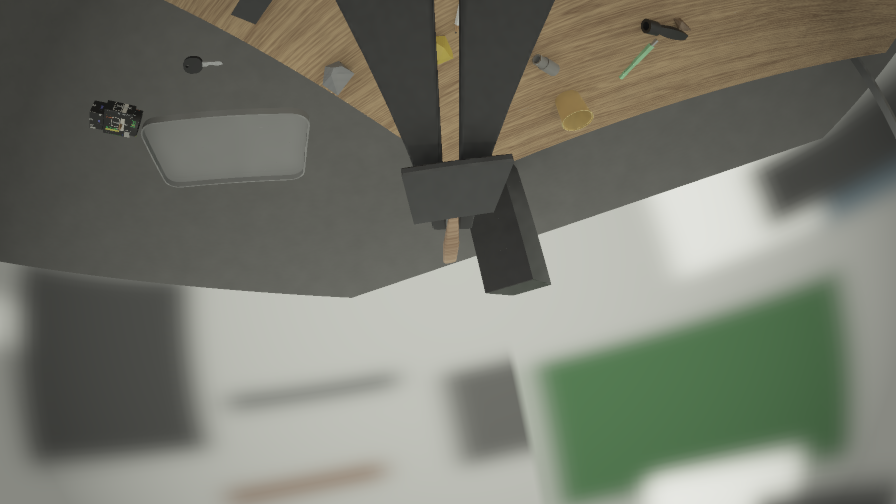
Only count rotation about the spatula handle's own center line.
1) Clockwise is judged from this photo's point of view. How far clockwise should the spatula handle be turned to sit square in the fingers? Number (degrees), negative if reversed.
8

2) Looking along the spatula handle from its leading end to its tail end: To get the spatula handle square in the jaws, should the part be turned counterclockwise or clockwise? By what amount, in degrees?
counterclockwise, 8 deg

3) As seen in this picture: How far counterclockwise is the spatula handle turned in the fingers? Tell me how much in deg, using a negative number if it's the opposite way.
8
